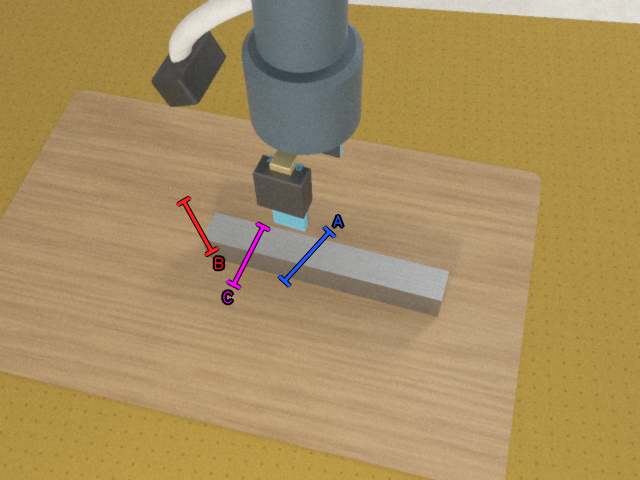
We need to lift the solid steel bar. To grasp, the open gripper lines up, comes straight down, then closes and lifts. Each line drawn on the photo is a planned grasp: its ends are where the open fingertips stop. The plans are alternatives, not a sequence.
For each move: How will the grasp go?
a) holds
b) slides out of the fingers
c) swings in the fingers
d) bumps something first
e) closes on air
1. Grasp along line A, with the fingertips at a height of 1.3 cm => c
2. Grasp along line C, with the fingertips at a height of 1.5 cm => c
